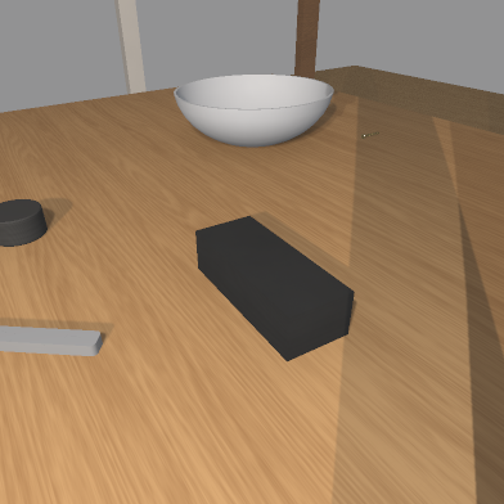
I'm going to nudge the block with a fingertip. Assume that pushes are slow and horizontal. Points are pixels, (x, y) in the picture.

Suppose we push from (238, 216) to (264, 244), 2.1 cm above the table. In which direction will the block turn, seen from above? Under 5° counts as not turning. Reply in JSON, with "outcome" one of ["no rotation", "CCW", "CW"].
{"outcome": "CW"}
